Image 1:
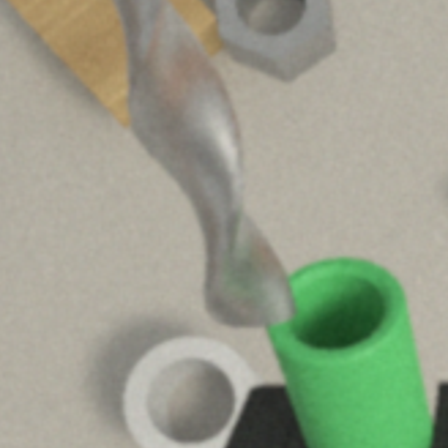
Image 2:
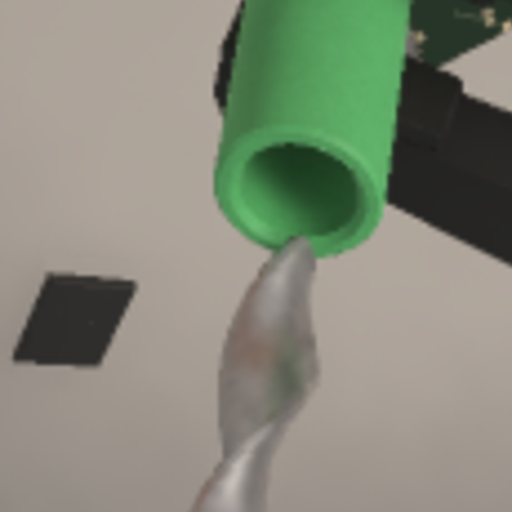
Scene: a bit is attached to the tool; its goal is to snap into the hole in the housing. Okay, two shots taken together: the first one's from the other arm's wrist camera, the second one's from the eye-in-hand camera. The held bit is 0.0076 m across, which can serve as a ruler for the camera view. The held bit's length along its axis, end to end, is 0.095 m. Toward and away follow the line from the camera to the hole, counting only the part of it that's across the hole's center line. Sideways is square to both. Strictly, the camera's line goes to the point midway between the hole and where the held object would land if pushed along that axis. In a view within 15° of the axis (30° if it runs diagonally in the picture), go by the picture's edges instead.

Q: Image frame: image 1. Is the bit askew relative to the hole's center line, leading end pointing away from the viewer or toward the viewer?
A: toward
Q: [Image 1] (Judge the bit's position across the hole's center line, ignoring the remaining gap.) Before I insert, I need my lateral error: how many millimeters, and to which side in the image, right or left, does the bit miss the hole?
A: 6.9 mm, left
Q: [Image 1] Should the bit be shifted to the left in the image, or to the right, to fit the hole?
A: It should be shifted to the right.
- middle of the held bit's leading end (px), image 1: [254, 313]
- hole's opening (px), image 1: [334, 306]
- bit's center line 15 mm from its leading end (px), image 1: [206, 183]
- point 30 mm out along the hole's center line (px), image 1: [253, 22]
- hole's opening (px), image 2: [298, 198]
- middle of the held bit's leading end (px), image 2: [293, 269]
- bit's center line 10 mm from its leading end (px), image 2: [270, 369]
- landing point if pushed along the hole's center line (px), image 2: [293, 267]
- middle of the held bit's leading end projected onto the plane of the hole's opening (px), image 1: [255, 315]
